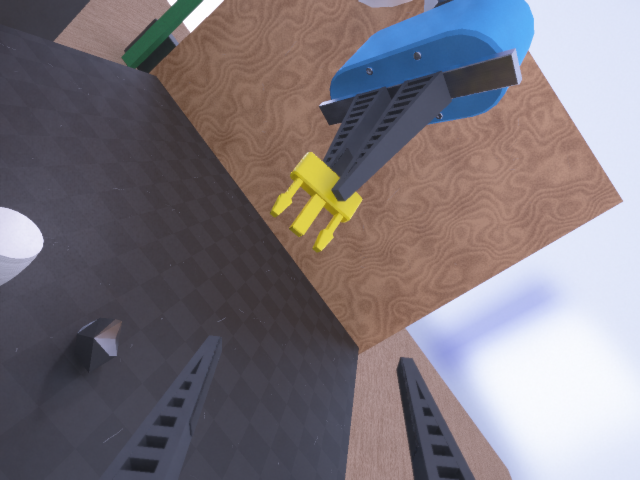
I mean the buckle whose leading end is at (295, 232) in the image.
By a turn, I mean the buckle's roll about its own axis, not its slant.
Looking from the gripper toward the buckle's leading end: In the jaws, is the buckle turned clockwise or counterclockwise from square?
clockwise
